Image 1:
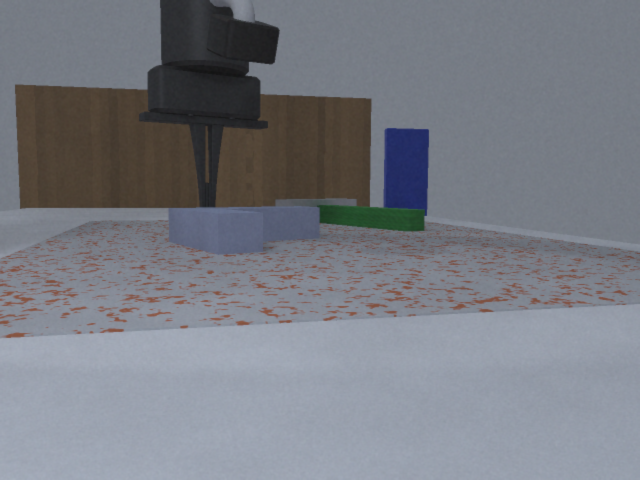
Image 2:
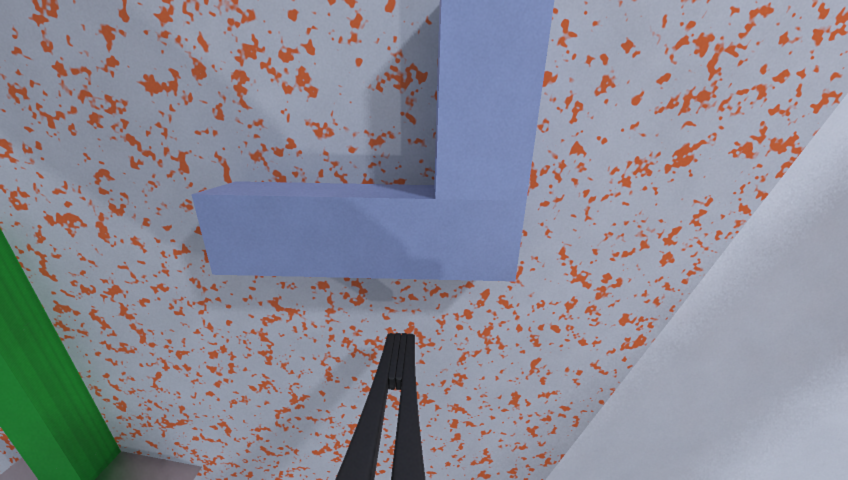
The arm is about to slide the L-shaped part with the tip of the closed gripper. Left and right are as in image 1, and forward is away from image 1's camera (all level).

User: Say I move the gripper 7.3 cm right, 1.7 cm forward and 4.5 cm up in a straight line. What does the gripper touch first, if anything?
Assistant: Nothing
